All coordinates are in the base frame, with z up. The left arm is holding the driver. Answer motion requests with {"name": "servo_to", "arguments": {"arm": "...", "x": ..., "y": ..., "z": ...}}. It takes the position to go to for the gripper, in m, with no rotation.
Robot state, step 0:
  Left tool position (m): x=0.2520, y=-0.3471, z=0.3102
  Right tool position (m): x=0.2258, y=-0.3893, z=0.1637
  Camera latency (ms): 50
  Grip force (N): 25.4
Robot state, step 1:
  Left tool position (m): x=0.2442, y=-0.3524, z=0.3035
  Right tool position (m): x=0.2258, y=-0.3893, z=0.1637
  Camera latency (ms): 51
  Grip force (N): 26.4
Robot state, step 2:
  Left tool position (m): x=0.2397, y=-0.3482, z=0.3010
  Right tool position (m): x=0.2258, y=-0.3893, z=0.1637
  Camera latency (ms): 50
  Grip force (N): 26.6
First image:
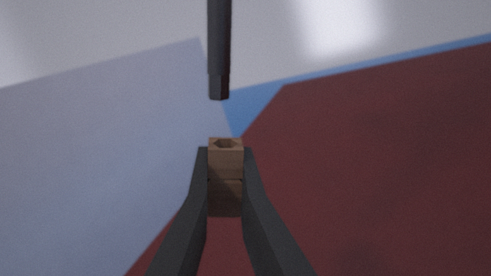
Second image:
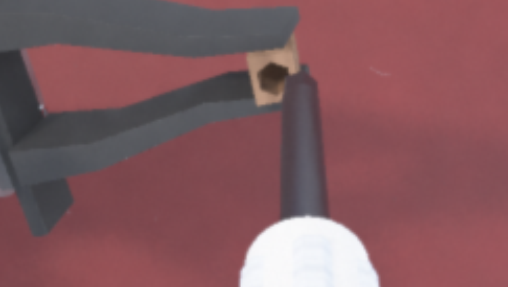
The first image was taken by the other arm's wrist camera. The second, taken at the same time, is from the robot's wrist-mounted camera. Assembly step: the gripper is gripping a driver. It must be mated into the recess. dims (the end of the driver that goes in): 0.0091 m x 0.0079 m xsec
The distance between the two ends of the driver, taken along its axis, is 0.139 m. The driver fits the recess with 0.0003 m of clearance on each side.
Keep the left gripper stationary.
{"name": "servo_to", "arguments": {"arm": "left", "x": 0.2397, "y": -0.3482, "z": 0.3010}}

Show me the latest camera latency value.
50 ms
